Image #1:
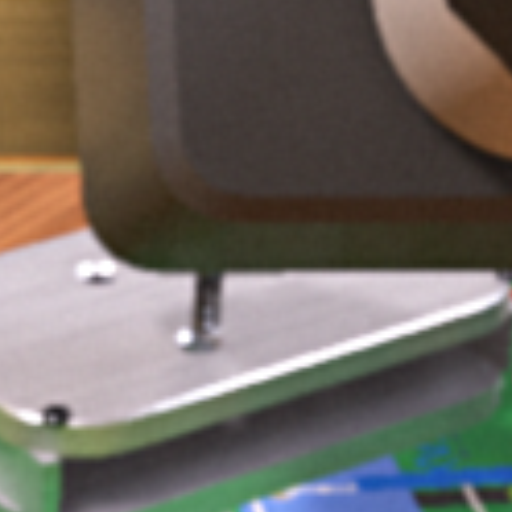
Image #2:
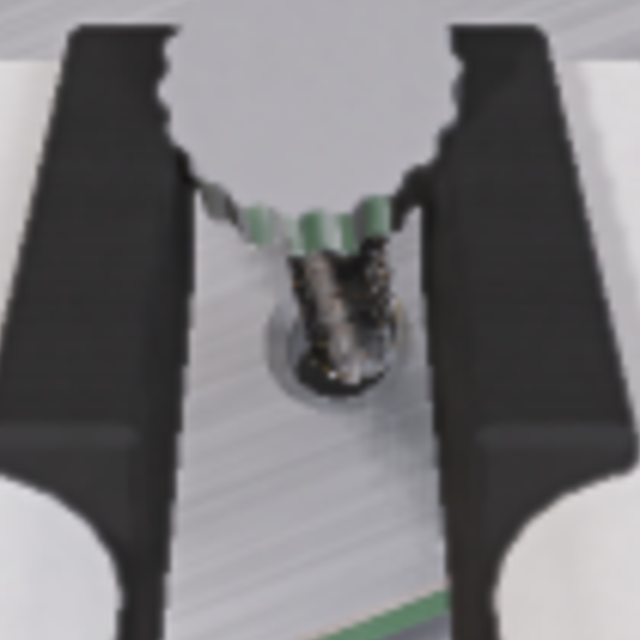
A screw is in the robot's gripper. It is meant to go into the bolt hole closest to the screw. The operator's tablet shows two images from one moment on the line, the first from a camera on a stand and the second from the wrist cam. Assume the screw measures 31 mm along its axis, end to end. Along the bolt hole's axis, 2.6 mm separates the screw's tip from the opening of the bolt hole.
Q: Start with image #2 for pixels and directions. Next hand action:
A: Move the screw 0.8 mm left and 0.9 mm away from the camera. Then slide it straight in.
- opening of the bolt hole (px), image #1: (198, 341)
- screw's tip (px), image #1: (205, 329)
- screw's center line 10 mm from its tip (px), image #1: (209, 276)
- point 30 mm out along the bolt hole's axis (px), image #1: (206, 179)
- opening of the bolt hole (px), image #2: (337, 340)
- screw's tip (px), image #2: (352, 337)
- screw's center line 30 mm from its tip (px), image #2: (309, 85)
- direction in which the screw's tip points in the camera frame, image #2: [0.08, 0.41, 0.91]
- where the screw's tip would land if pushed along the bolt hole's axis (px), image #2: (355, 353)
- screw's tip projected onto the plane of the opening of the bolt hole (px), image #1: (204, 343)
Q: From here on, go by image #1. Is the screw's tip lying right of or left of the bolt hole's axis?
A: right
